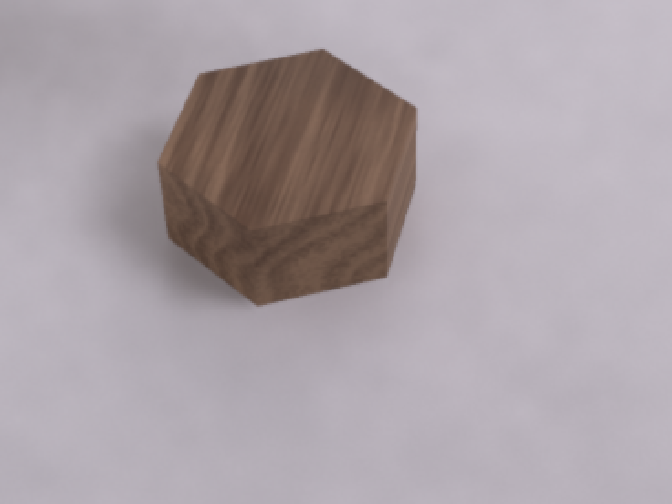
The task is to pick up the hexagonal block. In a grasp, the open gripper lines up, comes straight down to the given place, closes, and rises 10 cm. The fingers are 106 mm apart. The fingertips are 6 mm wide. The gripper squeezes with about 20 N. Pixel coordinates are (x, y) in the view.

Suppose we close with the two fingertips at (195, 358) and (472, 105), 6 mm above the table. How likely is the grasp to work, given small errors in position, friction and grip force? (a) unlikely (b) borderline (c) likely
b
